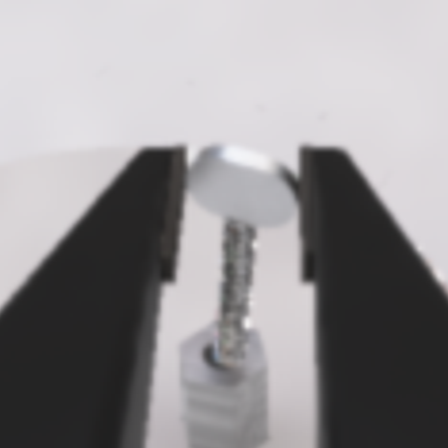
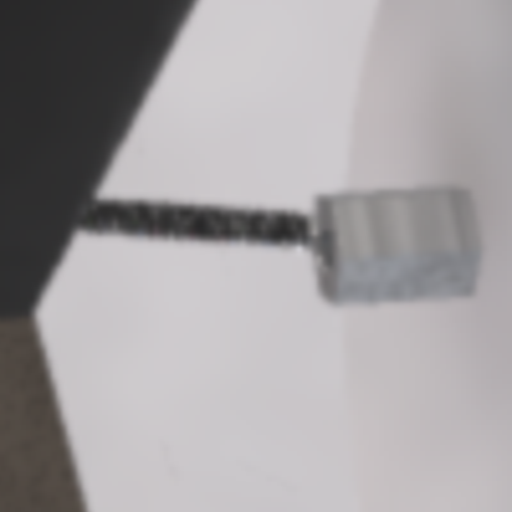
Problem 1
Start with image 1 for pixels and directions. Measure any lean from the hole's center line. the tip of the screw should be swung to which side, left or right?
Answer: right
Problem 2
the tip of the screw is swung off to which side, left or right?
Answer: left
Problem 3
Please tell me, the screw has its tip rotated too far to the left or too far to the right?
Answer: Too far to the left.
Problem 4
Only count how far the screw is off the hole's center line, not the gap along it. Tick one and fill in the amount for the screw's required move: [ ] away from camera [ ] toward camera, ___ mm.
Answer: Away from camera, 2.0 mm
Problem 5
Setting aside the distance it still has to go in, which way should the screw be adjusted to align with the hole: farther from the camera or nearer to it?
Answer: Farther
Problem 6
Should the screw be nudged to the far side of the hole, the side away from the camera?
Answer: Yes
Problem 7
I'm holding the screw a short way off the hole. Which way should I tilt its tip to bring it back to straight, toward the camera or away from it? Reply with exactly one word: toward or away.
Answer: toward
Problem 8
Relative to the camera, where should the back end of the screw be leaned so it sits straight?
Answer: Away from the camera
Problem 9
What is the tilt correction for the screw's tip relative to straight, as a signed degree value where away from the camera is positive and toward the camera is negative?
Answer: -7°
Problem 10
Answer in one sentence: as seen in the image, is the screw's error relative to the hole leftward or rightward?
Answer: Its error is rightward.
